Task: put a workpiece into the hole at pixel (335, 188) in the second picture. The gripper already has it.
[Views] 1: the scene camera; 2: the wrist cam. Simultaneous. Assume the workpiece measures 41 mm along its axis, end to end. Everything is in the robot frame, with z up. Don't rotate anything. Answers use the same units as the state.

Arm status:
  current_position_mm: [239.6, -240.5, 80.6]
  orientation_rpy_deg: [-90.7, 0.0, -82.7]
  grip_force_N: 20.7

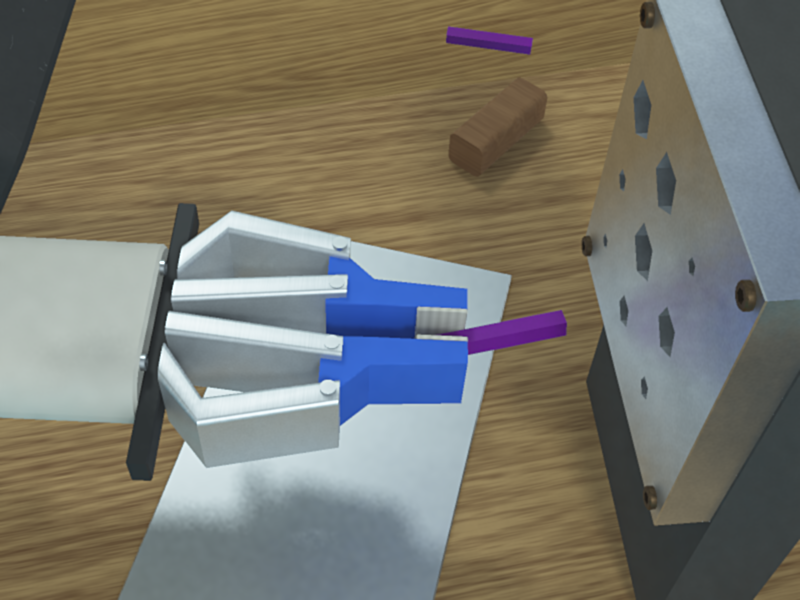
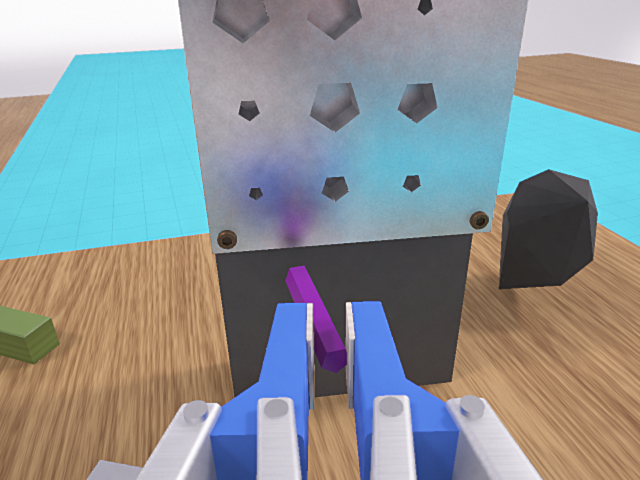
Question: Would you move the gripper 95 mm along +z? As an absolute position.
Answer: [239.6, -240.5, 175.6]
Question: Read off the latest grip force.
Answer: 20.7 N
